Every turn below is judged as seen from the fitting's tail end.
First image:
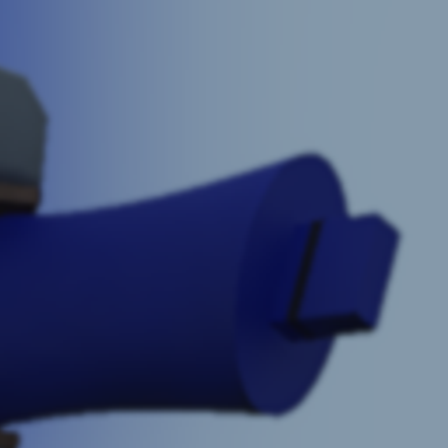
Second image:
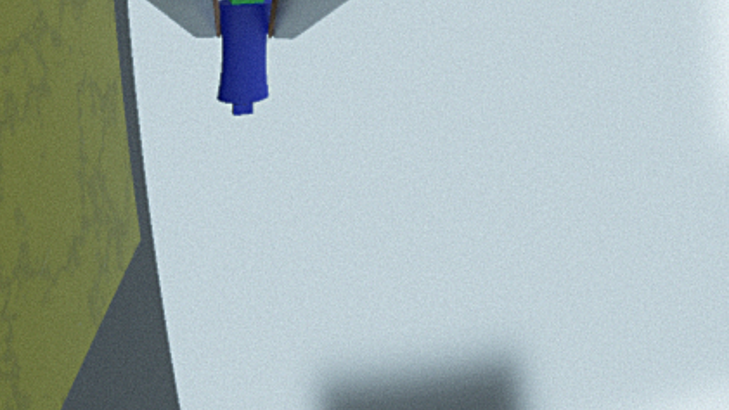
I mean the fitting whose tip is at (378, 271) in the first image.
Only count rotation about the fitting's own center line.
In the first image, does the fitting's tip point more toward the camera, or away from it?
Toward

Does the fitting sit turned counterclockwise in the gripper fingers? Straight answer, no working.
Yes

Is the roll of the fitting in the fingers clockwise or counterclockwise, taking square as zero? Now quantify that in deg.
Counterclockwise, 15°
